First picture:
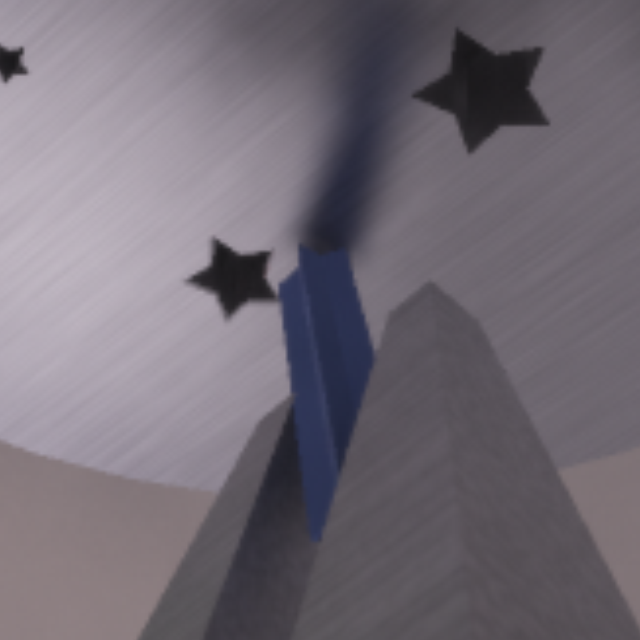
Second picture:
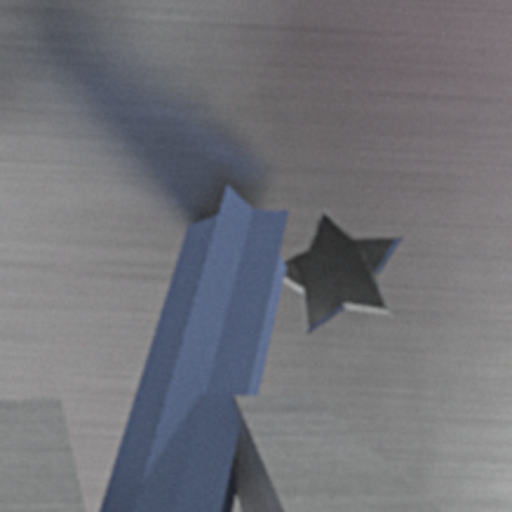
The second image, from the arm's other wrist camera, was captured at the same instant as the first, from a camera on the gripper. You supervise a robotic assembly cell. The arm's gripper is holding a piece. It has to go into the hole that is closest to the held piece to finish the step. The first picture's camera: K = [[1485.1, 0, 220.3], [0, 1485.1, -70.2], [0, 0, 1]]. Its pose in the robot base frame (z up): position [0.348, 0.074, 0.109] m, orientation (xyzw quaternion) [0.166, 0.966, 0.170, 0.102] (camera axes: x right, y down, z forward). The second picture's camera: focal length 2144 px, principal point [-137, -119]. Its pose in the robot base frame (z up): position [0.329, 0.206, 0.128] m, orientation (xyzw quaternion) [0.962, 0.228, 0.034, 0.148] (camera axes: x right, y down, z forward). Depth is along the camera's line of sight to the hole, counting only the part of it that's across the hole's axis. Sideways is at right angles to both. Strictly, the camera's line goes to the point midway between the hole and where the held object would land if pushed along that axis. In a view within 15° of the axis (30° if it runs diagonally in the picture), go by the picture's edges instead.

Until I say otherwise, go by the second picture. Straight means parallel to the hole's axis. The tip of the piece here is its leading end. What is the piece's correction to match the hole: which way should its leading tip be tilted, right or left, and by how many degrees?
Left, 17 degrees
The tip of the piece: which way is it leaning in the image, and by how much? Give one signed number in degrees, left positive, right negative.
-17°
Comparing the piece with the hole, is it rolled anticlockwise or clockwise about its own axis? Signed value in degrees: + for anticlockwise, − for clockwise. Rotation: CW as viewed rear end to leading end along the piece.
4
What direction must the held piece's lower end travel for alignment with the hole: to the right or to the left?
right
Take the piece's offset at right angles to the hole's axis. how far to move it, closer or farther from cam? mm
farther, 7.3 mm
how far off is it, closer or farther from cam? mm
closer, 7.3 mm
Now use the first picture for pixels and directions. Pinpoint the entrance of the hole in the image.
[235, 279]
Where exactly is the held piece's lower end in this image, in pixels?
[317, 276]
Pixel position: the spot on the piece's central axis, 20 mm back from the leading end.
[333, 354]
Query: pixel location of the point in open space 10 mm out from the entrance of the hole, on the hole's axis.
[222, 338]
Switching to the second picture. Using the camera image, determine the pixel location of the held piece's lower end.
[243, 232]
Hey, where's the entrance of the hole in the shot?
[337, 273]
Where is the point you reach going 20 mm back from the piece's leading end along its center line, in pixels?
[204, 380]
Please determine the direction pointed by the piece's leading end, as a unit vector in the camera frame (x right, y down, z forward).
[0.29, -0.35, 0.89]
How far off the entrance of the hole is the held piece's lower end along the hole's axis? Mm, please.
2.2 mm
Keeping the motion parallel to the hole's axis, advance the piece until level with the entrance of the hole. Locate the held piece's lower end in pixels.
[238, 219]
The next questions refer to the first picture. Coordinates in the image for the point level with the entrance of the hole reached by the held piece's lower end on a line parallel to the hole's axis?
[319, 264]
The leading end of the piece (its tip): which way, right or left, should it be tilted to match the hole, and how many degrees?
Right, 6°
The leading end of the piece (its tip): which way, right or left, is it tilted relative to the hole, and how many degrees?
Left, 6°
